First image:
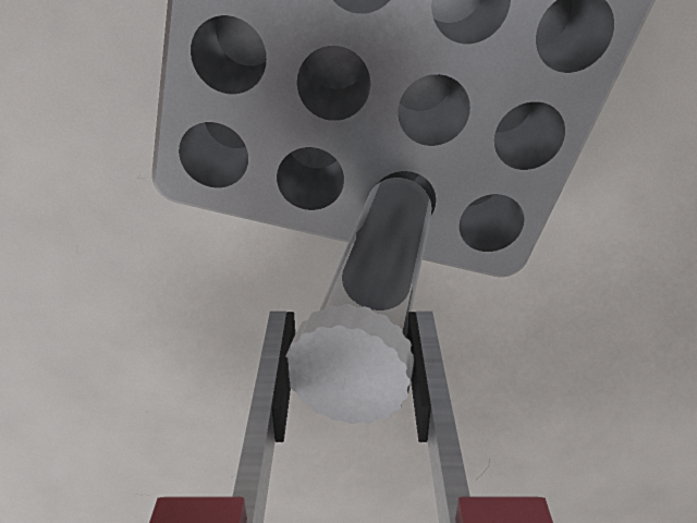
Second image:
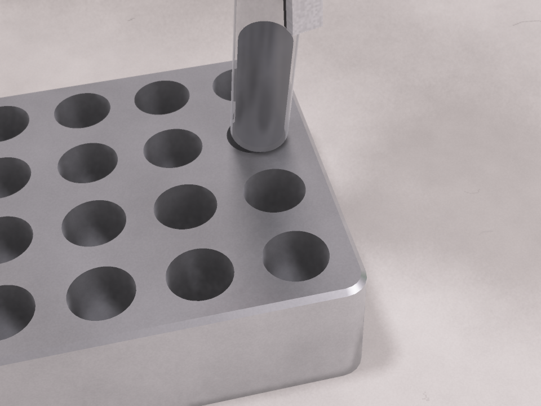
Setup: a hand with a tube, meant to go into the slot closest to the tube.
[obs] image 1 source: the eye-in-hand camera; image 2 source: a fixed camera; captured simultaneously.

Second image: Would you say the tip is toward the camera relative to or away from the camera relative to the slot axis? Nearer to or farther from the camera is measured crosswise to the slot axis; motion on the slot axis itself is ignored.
Toward
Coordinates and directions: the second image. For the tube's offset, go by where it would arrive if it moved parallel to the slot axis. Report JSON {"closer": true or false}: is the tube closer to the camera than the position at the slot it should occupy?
{"closer": true}
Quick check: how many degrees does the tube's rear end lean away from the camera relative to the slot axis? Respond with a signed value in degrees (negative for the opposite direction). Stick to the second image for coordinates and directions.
-11
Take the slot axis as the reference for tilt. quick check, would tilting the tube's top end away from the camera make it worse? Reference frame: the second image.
no
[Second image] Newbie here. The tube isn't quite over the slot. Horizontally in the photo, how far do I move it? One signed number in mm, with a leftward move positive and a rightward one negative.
+1.4 mm
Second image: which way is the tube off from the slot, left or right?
right
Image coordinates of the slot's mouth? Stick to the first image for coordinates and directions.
(402, 202)
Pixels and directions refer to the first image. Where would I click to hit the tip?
(399, 207)
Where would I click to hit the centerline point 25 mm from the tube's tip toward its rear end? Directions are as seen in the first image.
(388, 239)
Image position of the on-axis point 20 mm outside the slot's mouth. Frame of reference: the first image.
(407, 227)
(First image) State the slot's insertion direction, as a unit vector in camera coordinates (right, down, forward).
[0.00, -0.52, 0.85]
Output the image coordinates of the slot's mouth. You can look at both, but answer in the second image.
(255, 133)
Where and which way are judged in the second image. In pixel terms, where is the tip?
(259, 130)
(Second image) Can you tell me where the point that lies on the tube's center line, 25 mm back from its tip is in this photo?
(262, 89)
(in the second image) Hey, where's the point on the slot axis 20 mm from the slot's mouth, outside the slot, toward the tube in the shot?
(253, 95)
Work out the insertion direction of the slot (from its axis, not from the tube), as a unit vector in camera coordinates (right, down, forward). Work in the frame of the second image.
[0.04, 0.71, 0.71]
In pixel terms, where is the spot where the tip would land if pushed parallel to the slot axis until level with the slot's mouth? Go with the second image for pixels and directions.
(259, 135)
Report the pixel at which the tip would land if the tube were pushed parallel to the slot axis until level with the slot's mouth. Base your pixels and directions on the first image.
(398, 204)
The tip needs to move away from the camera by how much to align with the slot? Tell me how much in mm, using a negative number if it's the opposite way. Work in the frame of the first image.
-0.5
